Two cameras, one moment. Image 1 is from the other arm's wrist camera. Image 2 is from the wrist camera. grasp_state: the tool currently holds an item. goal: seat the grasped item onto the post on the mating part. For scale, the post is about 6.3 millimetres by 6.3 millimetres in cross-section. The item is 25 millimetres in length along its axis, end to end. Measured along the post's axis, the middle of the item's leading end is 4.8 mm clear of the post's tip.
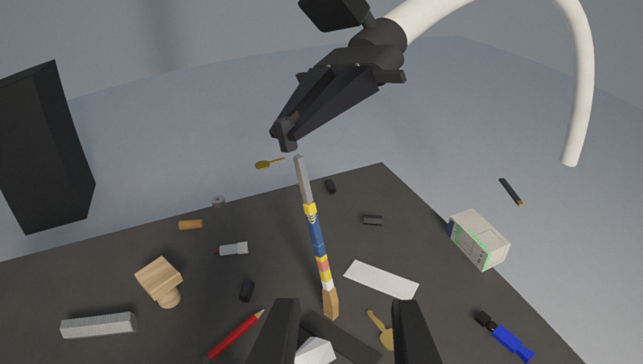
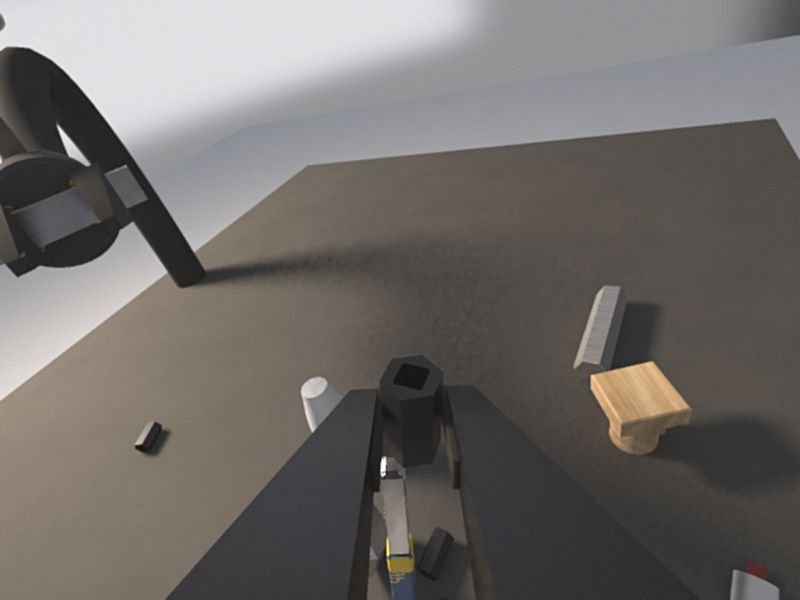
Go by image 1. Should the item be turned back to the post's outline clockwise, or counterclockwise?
counterclockwise
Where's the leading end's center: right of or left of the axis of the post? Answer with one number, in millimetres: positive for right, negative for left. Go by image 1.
-5.2
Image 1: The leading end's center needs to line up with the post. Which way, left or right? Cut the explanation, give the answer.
Right
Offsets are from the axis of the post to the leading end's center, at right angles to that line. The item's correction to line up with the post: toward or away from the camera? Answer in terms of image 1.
Toward
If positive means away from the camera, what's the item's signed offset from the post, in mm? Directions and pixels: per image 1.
+3.2 mm
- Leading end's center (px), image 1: (289, 149)
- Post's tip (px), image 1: (297, 155)
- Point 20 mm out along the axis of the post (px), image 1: (292, 131)
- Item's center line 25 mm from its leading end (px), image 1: (282, 119)
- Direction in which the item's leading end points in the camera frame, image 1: [0.19, 0.89, 0.41]
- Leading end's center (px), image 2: (413, 445)
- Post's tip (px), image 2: (391, 464)
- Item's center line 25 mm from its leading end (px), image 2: (411, 376)
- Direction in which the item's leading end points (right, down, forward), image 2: [0.03, 0.80, 0.60]
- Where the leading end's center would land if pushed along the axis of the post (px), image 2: (413, 456)
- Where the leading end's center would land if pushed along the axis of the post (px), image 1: (290, 155)
